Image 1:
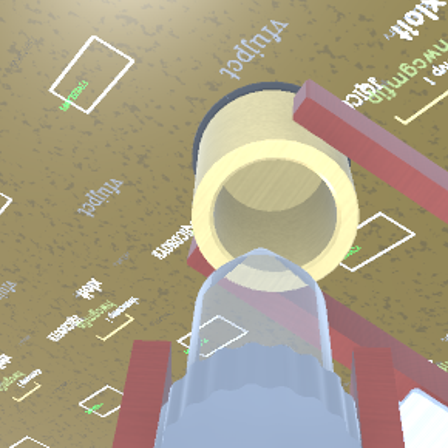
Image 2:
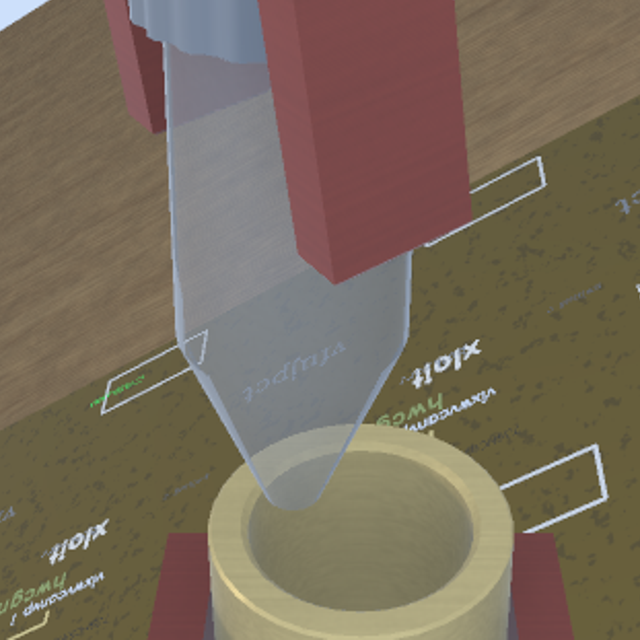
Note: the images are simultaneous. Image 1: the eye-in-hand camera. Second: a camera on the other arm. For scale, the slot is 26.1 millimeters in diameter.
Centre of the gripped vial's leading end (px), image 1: [261, 261]
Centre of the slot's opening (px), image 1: [275, 218]
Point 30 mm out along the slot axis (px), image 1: [279, 291]
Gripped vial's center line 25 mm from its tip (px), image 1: [260, 322]
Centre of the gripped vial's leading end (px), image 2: [292, 491]
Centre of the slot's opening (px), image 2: [360, 519]
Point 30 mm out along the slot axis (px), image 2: [360, 303]
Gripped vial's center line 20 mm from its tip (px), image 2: [292, 342]
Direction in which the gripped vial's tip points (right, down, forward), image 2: [-0.02, 0.91, 0.42]
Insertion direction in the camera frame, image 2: [0.00, 0.89, 0.46]
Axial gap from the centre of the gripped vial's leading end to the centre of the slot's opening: 5.5 mm
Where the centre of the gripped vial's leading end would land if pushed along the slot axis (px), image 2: [293, 528]
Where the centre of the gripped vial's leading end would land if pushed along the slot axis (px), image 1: [260, 249]

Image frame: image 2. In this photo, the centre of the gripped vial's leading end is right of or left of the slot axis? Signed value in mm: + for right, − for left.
-7.7

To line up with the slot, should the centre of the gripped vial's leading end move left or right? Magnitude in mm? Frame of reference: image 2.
7.7 mm right

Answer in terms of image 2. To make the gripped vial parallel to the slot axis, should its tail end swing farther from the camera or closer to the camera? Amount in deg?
2° closer

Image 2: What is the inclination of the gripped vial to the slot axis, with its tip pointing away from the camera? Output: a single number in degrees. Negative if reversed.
-2

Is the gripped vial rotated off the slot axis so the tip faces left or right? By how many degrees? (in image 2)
1° left

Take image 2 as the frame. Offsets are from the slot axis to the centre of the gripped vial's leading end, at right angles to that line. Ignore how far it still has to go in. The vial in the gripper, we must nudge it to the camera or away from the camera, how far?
Away from the camera, 1.2 mm.

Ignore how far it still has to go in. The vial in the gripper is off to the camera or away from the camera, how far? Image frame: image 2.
To the camera, 1.2 mm.

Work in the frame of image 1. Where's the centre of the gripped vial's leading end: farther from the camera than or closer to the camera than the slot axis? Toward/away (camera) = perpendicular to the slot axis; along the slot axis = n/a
Farther
